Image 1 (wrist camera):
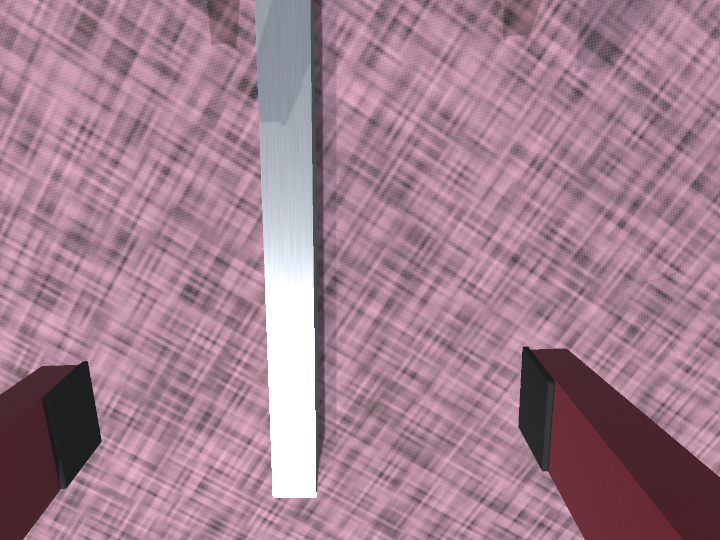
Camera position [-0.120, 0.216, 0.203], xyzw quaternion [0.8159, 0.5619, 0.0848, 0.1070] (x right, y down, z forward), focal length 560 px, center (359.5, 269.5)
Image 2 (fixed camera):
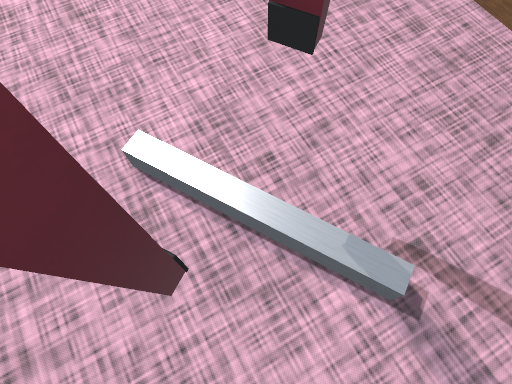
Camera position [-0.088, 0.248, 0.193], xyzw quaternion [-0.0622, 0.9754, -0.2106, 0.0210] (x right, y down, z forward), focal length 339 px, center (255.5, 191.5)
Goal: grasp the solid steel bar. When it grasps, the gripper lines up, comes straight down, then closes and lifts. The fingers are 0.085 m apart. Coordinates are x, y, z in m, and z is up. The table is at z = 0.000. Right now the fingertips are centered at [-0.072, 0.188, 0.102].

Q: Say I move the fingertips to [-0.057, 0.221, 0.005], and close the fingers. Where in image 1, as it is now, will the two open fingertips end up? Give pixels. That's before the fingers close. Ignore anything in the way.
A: [309, 275] and [539, 268]

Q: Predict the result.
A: A finger hits the solid steel bar on the way in.

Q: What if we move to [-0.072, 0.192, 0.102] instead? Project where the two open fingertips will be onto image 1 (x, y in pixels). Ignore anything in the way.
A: [111, 396] and [536, 381]

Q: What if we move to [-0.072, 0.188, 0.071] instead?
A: [149, 340] and [484, 329]

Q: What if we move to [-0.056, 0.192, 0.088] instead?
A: [170, 423] and [537, 410]

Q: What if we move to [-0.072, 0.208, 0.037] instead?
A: [243, 276] and [517, 268]

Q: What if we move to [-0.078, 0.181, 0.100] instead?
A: [54, 385] and [476, 370]

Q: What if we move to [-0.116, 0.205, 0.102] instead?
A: [60, 159] and [539, 144]
